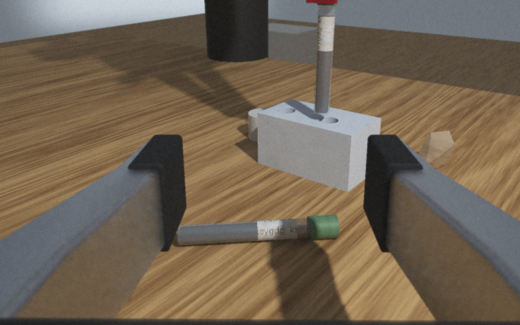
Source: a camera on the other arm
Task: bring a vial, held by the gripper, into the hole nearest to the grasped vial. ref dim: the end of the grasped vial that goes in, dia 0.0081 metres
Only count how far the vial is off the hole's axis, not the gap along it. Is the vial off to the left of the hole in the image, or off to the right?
It's off to the left.
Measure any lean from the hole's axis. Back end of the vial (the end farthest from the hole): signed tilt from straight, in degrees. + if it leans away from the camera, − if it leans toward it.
3°
